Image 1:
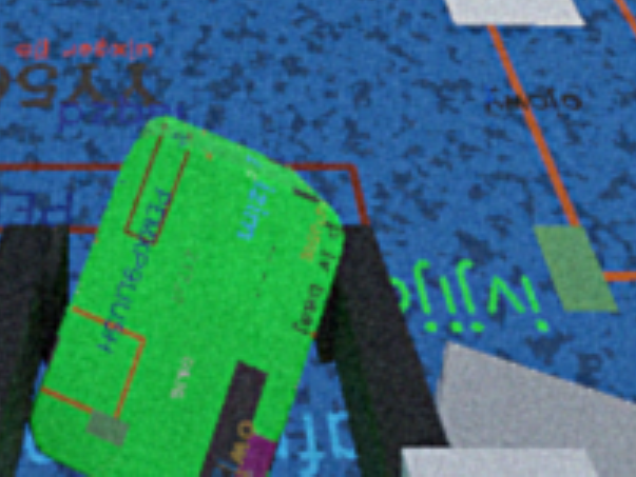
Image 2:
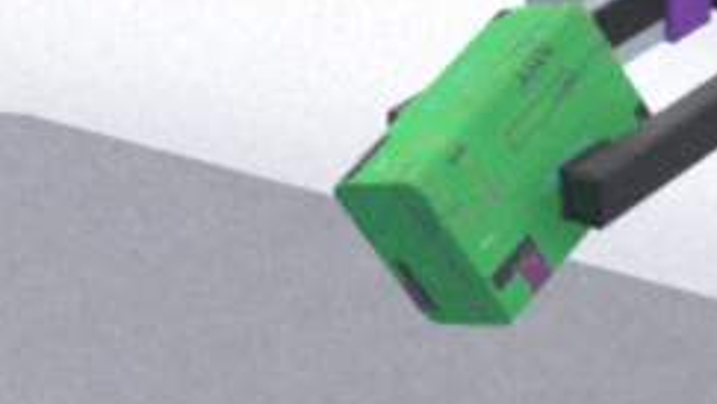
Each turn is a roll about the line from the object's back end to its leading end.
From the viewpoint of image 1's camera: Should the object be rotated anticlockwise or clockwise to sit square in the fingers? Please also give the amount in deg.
Anticlockwise, 21°

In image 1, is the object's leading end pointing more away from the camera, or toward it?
Away

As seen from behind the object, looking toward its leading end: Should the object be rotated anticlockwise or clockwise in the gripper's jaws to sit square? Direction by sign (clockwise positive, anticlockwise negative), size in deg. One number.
-21

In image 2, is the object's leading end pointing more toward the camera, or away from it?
Toward

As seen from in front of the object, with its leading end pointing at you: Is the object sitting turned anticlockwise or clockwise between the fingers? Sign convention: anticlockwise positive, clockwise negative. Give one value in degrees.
21
